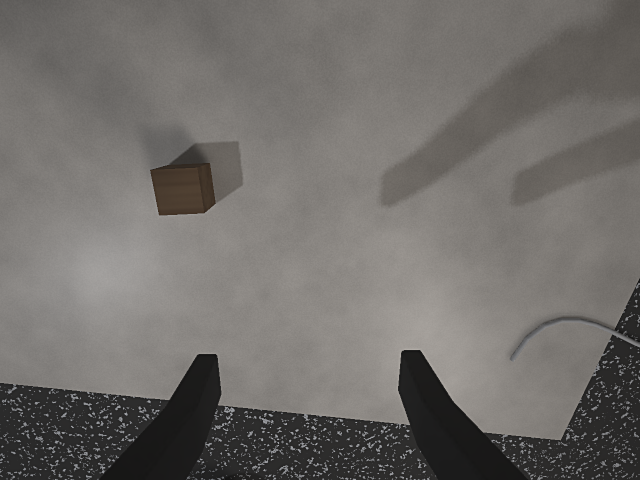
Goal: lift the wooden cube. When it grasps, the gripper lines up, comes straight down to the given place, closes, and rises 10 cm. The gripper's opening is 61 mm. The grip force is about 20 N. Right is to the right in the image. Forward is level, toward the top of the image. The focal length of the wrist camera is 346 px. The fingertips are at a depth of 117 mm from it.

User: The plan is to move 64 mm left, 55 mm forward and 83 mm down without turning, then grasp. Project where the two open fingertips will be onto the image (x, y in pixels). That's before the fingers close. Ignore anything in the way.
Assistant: (122, 177) and (243, 177)

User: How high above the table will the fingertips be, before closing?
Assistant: 13 mm

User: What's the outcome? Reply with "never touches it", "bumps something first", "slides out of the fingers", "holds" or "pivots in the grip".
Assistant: holds

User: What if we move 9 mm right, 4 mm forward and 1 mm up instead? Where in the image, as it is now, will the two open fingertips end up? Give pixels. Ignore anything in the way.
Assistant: (244, 366) and (427, 362)

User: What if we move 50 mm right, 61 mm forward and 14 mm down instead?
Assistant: (369, 188) and (553, 187)
